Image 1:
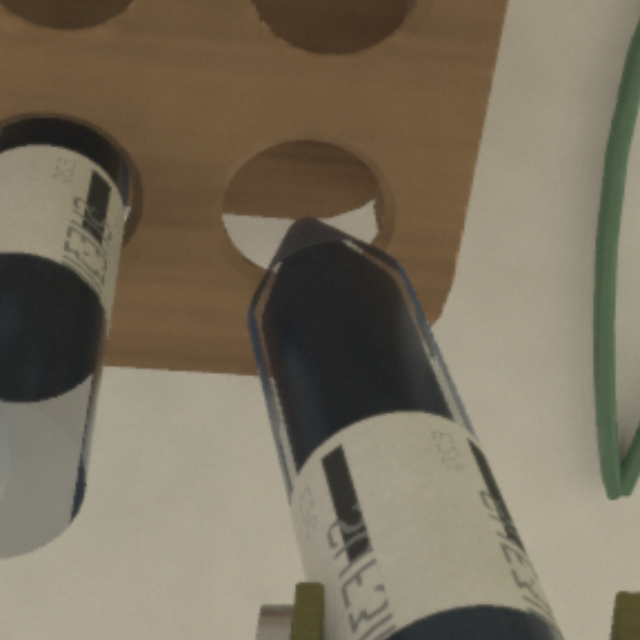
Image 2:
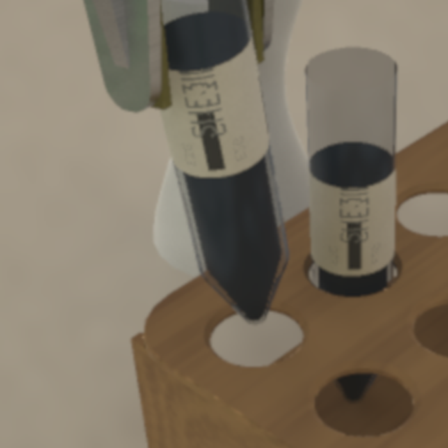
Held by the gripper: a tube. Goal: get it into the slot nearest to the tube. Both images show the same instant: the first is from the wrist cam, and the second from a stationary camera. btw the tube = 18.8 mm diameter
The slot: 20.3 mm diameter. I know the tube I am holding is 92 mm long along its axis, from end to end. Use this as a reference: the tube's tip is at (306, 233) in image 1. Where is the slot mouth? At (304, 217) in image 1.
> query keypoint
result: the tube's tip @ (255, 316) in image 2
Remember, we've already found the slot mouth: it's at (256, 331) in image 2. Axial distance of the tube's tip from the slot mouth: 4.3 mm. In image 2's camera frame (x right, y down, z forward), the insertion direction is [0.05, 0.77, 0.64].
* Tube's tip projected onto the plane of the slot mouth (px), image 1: (304, 215)
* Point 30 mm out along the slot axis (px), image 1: (315, 363)
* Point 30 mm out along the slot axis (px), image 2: (247, 218)
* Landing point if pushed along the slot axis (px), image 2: (256, 332)
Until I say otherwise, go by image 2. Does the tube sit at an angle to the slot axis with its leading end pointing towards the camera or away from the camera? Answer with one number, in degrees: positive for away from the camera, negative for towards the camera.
+5.2
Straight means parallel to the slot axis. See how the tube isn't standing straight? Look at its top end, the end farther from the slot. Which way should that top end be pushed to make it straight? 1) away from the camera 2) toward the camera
1
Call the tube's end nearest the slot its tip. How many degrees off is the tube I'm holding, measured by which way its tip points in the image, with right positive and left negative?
5.4°
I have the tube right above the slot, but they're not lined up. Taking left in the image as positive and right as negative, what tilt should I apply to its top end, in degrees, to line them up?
-5.4°
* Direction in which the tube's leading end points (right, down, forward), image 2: [0.14, 0.70, 0.70]
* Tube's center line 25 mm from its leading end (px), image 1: (346, 357)
